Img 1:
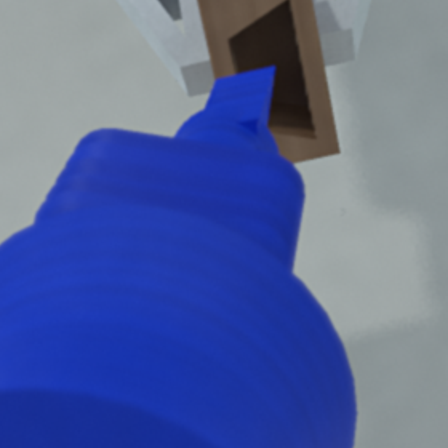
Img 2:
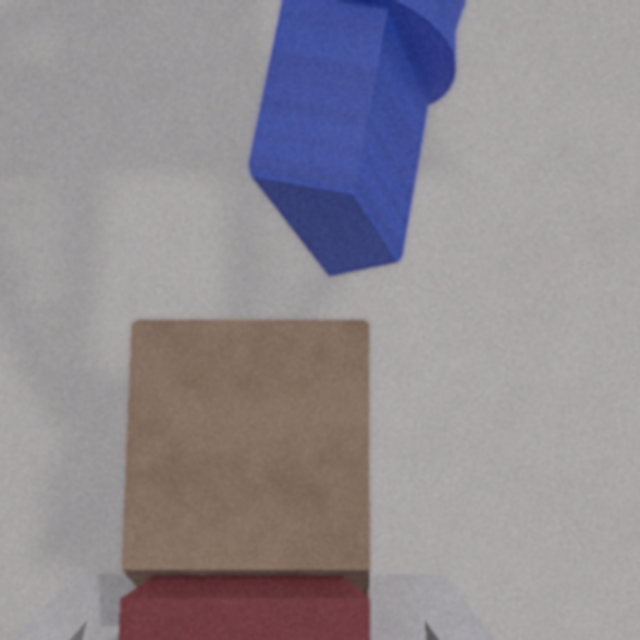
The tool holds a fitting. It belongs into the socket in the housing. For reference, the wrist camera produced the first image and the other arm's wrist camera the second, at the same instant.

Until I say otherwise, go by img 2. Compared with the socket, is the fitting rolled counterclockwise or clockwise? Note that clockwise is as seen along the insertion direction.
clockwise
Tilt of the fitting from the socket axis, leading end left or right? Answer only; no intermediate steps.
left
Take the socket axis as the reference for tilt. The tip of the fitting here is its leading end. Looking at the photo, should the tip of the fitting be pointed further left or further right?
It should be pointed further right.
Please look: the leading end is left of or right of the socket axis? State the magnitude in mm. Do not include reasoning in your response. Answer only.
right, 4.7 mm
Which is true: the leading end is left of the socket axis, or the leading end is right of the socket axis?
right
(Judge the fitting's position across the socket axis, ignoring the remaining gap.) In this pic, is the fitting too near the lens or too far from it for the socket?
Too far
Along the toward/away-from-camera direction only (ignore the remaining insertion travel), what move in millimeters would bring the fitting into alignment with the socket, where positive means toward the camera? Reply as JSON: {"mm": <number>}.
{"mm": 1.0}
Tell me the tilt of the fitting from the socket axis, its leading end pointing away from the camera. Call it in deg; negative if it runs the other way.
-1
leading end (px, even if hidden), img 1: (239, 123)
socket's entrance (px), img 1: (270, 77)
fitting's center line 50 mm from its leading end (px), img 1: (166, 335)
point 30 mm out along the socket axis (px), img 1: (284, 159)
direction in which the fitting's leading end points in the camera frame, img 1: [0.17, -0.53, 0.83]
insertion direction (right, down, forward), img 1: [0.01, -0.48, 0.88]
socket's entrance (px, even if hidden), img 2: (263, 381)
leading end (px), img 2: (334, 230)
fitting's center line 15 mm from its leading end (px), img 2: (368, 43)
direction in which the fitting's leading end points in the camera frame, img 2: [-0.16, 0.95, -0.26]
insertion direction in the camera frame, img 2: [0.00, 0.97, -0.24]
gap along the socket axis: 11.5 mm
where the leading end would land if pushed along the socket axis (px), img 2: (333, 387)
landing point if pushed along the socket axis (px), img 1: (236, 95)
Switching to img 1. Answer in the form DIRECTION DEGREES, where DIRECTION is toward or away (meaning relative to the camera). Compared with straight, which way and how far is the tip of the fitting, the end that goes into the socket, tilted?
toward 2
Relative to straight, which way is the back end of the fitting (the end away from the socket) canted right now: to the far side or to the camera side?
Far side
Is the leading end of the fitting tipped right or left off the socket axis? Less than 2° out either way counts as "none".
right
